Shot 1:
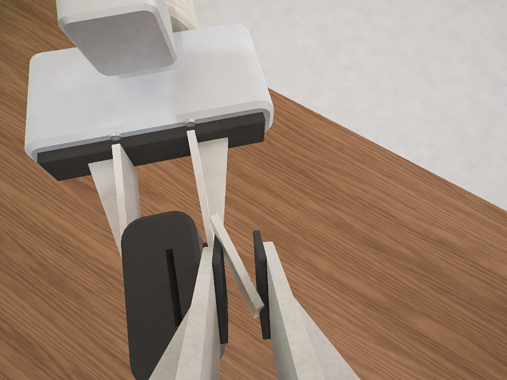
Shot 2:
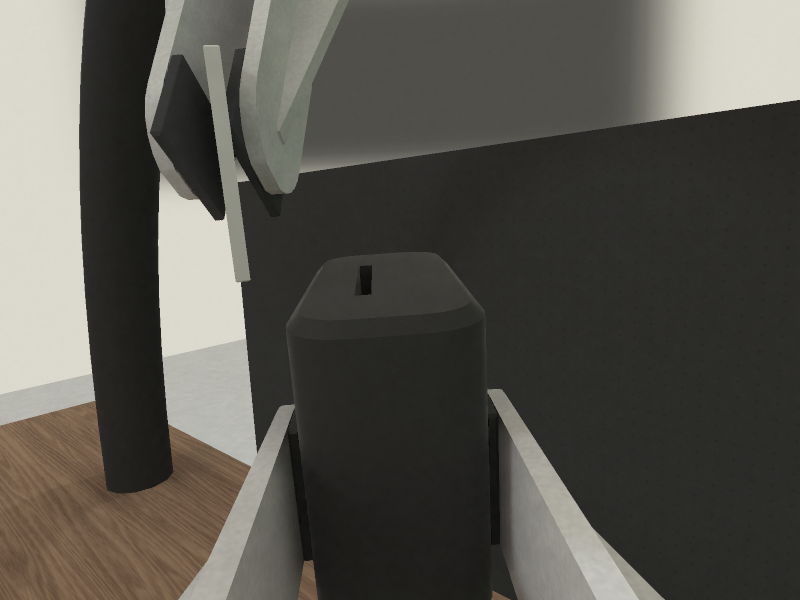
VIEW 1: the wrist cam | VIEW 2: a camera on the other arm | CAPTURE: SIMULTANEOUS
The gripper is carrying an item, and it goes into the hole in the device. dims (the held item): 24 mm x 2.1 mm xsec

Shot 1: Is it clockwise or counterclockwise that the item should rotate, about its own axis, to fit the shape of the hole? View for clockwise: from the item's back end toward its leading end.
Clockwise
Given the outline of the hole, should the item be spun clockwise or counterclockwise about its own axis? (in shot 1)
Clockwise
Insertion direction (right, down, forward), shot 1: [-0.02, 0.41, 0.91]
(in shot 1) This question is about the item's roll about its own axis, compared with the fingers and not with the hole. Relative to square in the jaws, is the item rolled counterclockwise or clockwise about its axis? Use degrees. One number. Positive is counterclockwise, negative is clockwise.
23
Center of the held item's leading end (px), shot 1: (238, 281)
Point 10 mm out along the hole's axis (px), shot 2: (359, 216)
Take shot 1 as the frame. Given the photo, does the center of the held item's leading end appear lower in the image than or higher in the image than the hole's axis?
Higher
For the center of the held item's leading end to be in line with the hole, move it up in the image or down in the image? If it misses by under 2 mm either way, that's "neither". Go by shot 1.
neither
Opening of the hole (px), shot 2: (364, 278)
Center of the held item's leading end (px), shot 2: (241, 269)
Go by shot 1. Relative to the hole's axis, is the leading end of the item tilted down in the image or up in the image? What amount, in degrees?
0°
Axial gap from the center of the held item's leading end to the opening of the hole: 2 mm
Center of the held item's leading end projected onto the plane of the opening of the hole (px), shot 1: (238, 282)
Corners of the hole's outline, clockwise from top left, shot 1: (165, 250), (172, 248), (183, 324), (175, 326)
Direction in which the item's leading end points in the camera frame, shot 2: [0.06, 0.97, 0.24]
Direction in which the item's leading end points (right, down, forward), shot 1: [-0.02, 0.41, 0.91]
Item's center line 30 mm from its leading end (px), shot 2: (215, 77)
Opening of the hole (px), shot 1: (173, 285)
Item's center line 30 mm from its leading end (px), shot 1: (235, 260)
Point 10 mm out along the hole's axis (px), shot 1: (166, 280)
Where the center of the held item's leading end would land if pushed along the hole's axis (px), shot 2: (243, 282)
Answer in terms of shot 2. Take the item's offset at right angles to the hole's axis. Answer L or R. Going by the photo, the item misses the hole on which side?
L
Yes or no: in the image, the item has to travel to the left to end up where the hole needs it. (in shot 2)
No
